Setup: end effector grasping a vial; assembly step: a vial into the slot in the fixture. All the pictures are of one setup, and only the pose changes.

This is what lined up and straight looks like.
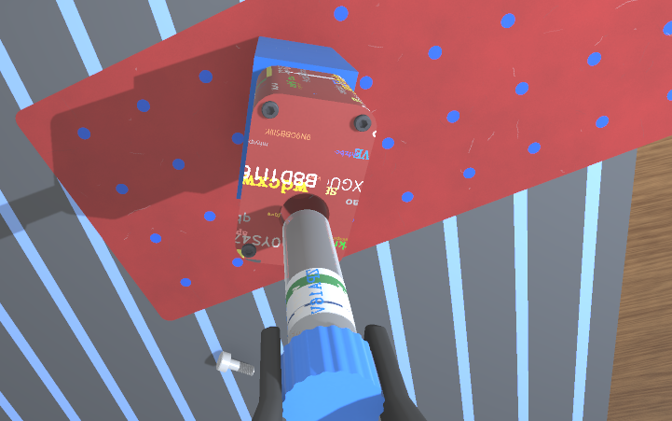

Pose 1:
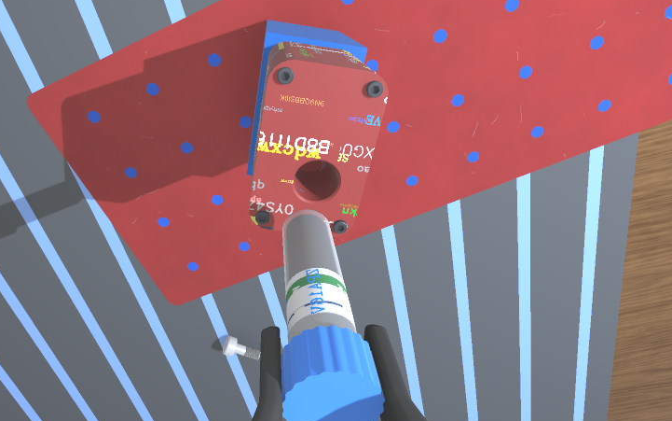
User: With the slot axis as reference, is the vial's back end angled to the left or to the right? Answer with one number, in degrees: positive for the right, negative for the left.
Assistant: 0
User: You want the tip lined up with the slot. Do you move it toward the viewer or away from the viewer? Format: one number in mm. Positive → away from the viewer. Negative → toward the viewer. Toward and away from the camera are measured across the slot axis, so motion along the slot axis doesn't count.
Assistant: -8
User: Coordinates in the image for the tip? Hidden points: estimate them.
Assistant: x=305, y=228
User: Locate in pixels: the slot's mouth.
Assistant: x=316, y=182

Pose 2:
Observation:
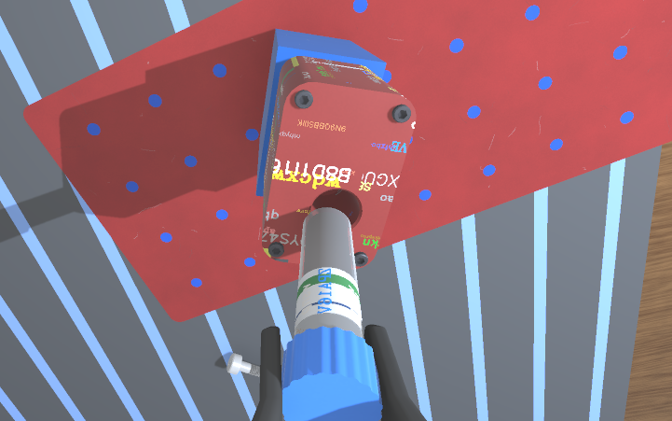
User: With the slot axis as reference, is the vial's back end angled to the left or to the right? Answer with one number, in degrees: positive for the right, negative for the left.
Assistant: -7
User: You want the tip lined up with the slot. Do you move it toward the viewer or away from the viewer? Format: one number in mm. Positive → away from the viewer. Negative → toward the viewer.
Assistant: -3
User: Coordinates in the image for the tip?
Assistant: x=326, y=226
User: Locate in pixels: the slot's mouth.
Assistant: x=335, y=212

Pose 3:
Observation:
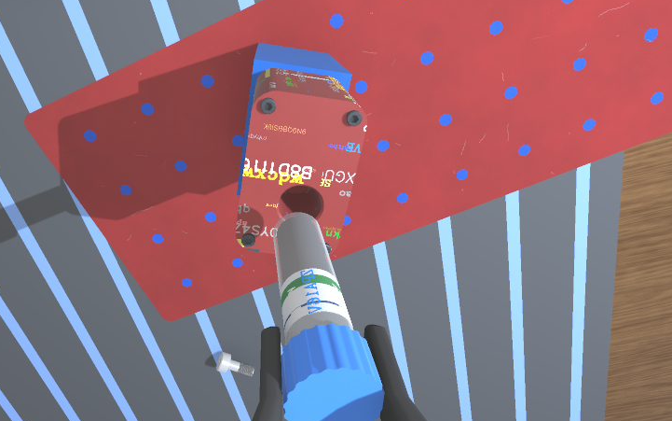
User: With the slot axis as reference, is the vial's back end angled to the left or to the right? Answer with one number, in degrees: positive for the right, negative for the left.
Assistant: 3
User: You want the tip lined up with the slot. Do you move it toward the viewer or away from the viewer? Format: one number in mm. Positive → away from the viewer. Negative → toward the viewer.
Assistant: 0
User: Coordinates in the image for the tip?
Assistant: x=296, y=231
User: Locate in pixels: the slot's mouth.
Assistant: x=300, y=206

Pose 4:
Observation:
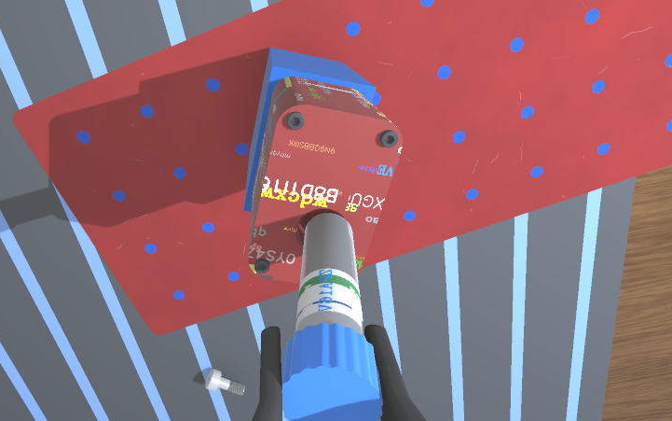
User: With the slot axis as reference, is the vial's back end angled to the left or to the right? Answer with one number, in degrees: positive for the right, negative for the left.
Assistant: -8
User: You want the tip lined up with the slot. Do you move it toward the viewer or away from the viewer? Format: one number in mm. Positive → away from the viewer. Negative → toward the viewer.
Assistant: 1
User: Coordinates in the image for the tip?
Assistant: x=328, y=232
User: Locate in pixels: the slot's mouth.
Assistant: x=321, y=231

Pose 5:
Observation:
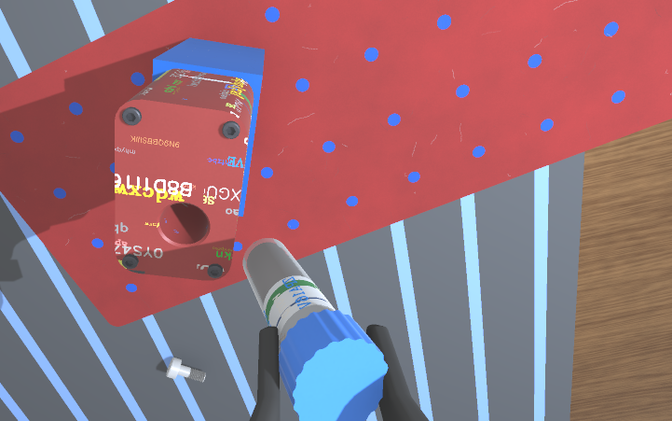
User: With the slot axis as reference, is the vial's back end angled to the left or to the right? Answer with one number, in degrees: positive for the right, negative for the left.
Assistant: 12
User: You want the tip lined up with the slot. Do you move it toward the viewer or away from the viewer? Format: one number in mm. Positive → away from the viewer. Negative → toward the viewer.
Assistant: -4
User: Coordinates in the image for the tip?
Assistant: x=265, y=259
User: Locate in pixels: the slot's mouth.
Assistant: x=183, y=225

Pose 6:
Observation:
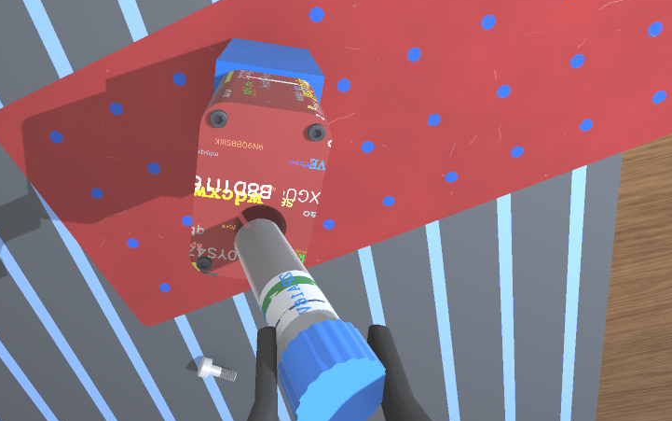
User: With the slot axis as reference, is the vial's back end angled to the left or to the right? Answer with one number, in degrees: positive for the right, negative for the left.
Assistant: 17
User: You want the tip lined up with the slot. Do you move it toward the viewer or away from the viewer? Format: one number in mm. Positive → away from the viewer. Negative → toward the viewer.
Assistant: -2
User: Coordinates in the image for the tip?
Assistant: x=257, y=238
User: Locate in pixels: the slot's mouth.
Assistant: x=260, y=227

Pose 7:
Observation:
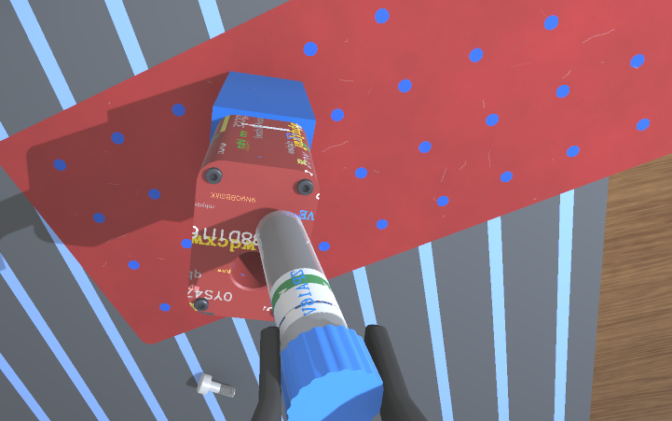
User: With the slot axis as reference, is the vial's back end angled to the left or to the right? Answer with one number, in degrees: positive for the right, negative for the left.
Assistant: 9
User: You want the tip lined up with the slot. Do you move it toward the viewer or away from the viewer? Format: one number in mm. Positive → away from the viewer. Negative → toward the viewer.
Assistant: 21
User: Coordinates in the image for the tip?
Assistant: x=279, y=229
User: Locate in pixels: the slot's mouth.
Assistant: x=253, y=271
